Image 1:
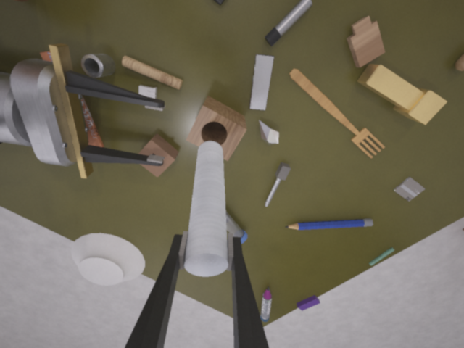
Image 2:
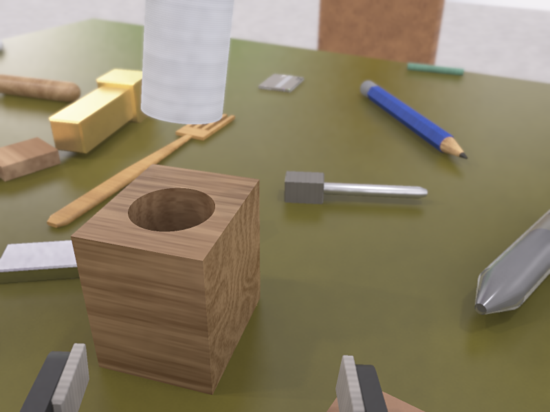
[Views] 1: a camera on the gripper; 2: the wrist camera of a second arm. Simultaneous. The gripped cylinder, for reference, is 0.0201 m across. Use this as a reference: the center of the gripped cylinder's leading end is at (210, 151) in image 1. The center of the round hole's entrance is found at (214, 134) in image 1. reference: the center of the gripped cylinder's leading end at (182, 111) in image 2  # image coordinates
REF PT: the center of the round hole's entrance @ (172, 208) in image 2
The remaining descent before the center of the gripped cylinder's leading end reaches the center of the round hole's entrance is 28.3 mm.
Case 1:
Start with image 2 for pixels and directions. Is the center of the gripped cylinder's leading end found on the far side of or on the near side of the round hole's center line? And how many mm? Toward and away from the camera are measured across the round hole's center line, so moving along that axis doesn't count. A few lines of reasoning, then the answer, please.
Image 2: tip at (182, 111), round hole at (172, 208)
Image 1: tip at (210, 151), round hole at (214, 134)
Let g be the gap along the axis, d the offset away from image 2's camera, and s the offset to the right in image 2
s ≈ 4.9 mm
In image 2 it looks 23.9 mm out along the axis: 0.87 g + 0.5 d - 0.01 s = 23.9
In image 1 it looks 0.0 mm across the axis (right is positive): 0.98 d + 0.21 s = 0.0
Solving: g = 28.1 mm, d = -1.1 mm
Answer: 1.1 mm to the near side
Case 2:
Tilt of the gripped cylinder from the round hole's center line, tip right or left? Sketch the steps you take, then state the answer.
Tip at (182, 111)
20 mm back along its center line: (188, 29)
If it were straight, that would be at (175, 29)
The difference has a component of 12.9 px right
At about 4.33 px/mm, that's 12.9 / 4.33 = 3.0 mm
Its rear end leans asin(3.0 / 20) = 9° that way, so its tip points left
Answer: left
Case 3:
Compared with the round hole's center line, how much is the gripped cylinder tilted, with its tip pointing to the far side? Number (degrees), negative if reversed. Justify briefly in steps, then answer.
Tip at (182, 111)
20 mm back along its center line: (188, 29)
If it were straight, that would be at (175, 29)
The difference has a component of 1.2 px to the far side
At about 0.96 px/mm, that's 1.2 / 0.96 = 1.2 mm
Its rear end leans asin(1.2 / 20) = 3° that way, so its tip points to the near side
Answer: -3
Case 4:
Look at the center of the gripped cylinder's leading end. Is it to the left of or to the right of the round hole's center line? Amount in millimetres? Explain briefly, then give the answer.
Tip at (182, 111), round hole at (172, 208)
Gap along the axis ≈ 28.3 mm
Pushed straight in, it lands at (190, 208)
Its miss has a component of 17.9 px right
Scale that way ≈ 3.66 px/mm
Offset = 17.9 / 3.66 = 4.9 mm
Answer: 4.9 mm right
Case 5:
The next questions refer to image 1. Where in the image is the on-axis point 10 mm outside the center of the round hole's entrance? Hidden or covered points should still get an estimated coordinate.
(213, 138)
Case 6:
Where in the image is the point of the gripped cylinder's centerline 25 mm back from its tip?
(209, 170)
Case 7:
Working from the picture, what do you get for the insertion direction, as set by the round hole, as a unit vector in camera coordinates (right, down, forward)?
[0.00, -0.49, 0.87]
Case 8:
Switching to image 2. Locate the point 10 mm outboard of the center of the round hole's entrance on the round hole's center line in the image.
(168, 176)
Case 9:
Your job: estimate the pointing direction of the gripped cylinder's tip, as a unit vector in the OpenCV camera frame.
[-0.14, 0.90, 0.42]
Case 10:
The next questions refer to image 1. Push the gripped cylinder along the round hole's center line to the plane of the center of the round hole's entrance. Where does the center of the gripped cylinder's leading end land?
(213, 139)
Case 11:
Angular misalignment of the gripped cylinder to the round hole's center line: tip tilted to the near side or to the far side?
near side
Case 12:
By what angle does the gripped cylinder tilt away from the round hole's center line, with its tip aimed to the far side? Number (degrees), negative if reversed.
-8
